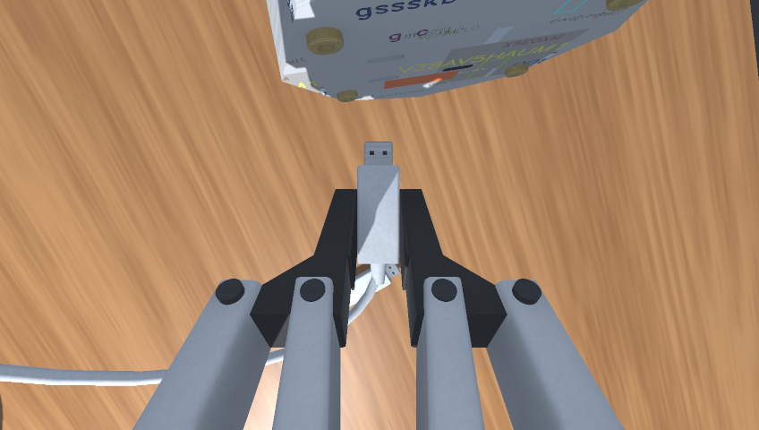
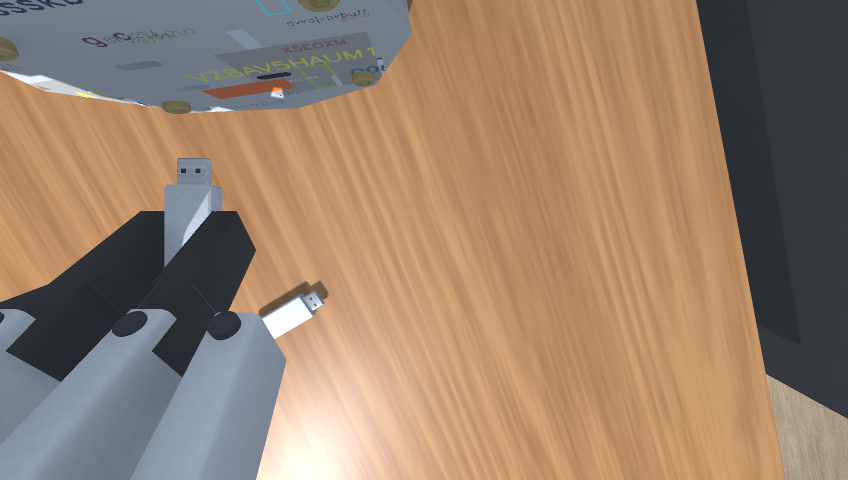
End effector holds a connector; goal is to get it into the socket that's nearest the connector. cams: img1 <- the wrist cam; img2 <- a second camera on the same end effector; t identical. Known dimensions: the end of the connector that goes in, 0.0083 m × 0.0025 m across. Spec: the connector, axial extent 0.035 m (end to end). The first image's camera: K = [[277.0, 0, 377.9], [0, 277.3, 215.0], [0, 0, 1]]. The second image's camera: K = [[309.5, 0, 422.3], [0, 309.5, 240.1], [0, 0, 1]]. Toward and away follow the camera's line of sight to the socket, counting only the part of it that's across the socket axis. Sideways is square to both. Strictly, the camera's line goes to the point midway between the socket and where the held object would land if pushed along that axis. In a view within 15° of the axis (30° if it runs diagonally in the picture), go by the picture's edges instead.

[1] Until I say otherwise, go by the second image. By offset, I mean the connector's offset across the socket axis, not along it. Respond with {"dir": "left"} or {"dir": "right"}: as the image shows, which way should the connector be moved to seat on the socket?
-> {"dir": "right"}

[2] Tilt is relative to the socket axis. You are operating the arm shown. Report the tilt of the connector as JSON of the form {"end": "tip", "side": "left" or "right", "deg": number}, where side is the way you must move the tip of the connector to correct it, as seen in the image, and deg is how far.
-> {"end": "tip", "side": "left", "deg": 13}

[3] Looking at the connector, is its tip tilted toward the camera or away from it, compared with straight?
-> away

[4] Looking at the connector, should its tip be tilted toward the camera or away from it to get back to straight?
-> toward

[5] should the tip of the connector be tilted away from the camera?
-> no
